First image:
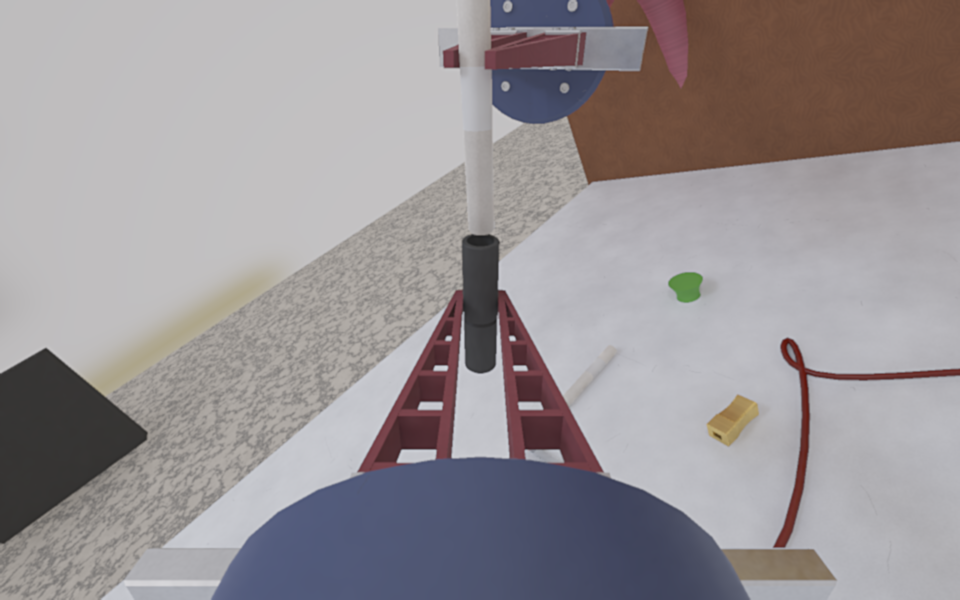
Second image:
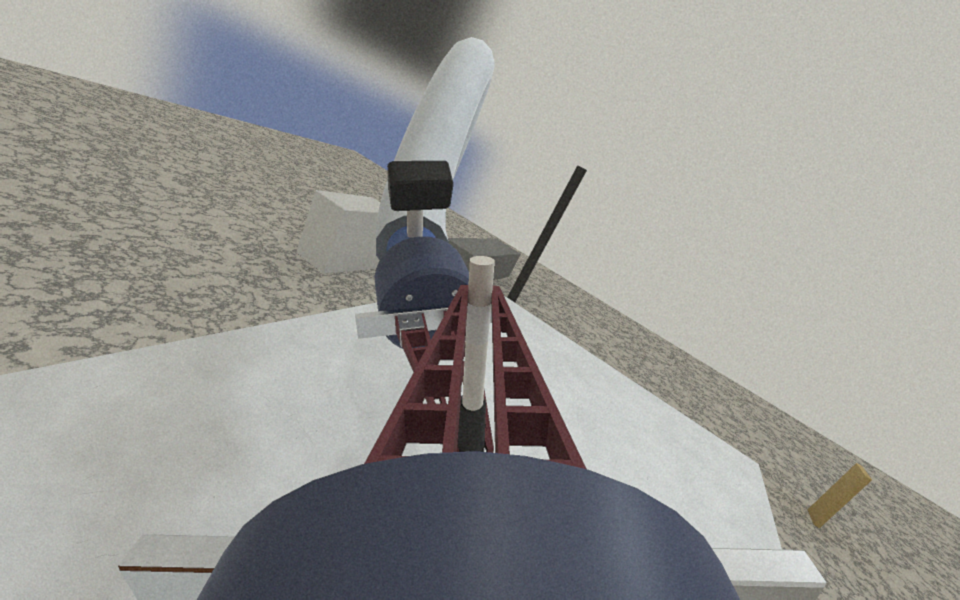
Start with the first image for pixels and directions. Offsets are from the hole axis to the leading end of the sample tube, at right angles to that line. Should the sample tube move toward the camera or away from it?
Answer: toward
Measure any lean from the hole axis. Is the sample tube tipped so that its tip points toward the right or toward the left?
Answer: Its tip points toward the right.
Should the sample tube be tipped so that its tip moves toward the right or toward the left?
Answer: Its tip should move toward the left.
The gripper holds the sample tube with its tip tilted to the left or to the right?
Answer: The tip is tilted to the right.
